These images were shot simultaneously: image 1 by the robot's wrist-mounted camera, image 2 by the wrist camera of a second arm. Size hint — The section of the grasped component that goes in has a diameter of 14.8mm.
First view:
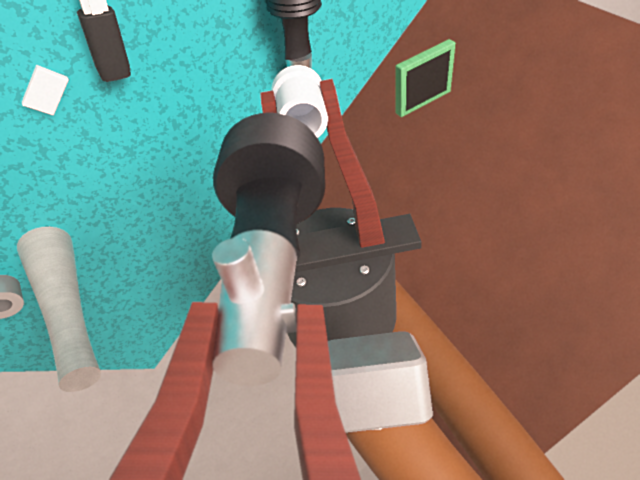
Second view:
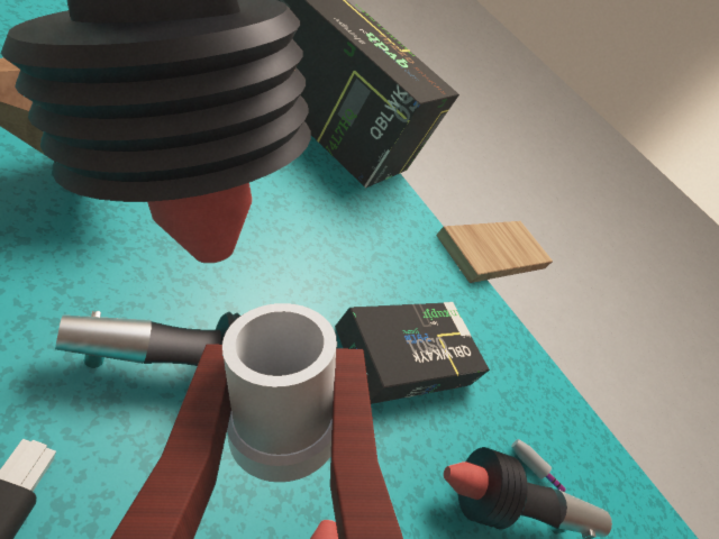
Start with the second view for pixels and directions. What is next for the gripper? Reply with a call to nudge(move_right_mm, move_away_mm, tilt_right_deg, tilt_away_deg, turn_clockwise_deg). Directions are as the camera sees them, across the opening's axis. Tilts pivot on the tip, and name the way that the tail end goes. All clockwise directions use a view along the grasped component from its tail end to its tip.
nudge(9.2, -7.2, 5, -4, 0)
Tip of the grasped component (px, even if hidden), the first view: (275, 134)
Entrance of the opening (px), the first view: (303, 120)
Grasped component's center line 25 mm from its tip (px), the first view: (271, 172)
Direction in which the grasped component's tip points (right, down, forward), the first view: [-0.01, -0.66, 0.75]
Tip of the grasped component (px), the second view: (214, 252)
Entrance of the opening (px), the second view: (280, 341)
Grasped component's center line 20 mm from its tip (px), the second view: (184, 131)
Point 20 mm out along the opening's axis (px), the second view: (275, 247)
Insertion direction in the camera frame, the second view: [-0.07, 0.78, 0.62]
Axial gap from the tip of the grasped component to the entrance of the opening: 14.8 mm
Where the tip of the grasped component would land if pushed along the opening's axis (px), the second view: (223, 318)
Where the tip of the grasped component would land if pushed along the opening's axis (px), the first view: (273, 114)
